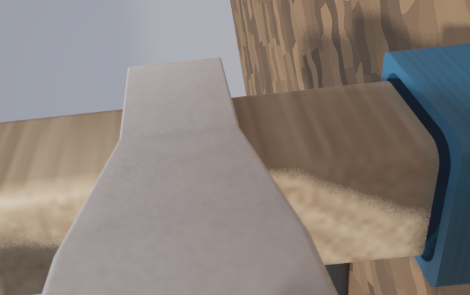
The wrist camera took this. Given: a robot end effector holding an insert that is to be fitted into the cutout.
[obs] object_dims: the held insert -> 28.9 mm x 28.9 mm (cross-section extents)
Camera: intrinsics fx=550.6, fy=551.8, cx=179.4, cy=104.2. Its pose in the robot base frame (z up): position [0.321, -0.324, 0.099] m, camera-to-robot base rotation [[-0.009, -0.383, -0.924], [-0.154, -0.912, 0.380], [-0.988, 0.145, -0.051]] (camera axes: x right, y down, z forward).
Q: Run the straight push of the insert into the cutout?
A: Yes. It's lined up and straight, so guide it straight in.

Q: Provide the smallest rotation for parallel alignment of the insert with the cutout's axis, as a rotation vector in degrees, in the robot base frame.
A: [0, 0, 0]

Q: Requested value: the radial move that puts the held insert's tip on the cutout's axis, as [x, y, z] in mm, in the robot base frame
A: [0.3, 0.0, 0.0]

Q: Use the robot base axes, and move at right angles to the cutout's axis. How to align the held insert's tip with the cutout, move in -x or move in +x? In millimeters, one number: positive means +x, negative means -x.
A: 0
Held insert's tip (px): (401, 165)
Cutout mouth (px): (408, 164)
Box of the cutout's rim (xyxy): [375, 63, 455, 274]
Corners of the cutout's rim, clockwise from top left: (387, 63), (455, 146), (430, 274), (375, 176)
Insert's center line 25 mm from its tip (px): (284, 177)
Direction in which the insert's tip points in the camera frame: [0.99, -0.11, -0.01]
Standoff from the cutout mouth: 1 mm
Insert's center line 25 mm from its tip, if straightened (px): (284, 177)
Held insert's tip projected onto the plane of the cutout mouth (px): (407, 164)
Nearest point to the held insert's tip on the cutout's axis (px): (402, 164)
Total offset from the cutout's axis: 0 mm
